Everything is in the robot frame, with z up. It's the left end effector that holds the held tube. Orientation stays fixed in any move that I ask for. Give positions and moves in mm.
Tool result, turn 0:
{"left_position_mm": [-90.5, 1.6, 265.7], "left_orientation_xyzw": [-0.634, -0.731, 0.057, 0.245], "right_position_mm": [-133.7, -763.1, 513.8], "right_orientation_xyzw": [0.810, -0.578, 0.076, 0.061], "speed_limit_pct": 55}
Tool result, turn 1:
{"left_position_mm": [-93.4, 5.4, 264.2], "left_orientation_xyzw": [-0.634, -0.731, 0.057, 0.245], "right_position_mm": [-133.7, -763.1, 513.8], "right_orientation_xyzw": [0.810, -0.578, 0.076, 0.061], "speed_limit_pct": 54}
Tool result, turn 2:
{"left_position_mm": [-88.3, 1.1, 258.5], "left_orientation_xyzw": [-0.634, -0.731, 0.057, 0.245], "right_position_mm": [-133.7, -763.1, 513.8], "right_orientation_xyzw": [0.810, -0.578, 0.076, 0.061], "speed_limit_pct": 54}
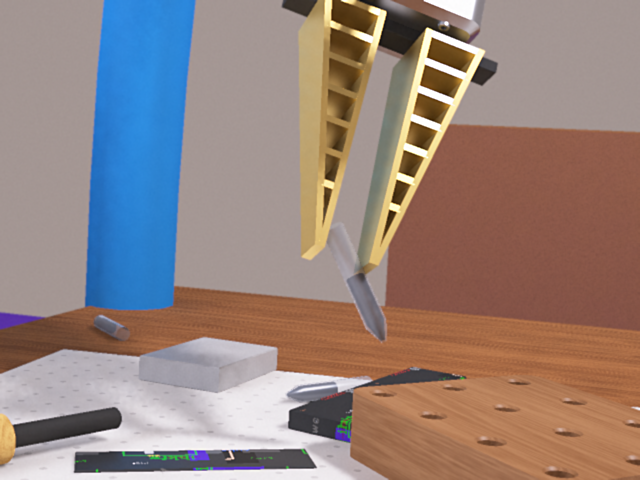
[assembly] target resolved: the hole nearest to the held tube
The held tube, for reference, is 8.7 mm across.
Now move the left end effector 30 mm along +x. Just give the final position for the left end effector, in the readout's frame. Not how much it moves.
[-58.3, 1.1, 258.5]
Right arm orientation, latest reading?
[0.810, -0.578, 0.076, 0.061]
